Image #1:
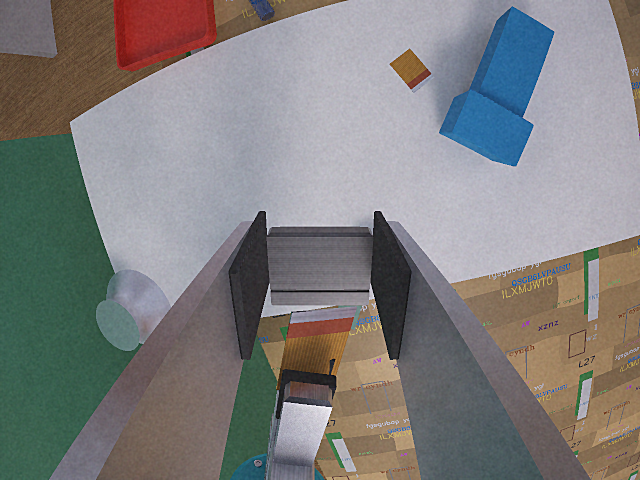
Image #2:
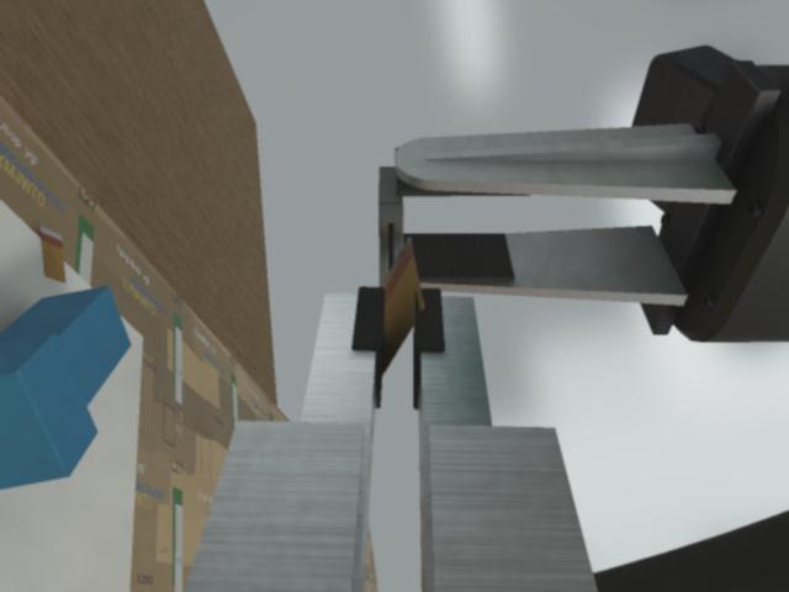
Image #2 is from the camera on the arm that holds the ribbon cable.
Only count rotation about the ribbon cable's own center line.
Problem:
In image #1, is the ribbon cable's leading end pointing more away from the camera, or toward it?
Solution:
Toward
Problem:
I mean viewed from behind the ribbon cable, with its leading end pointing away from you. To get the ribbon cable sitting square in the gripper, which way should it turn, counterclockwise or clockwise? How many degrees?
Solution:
Counterclockwise, 26 degrees
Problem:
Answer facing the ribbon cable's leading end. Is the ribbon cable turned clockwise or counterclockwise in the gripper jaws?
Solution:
Counterclockwise
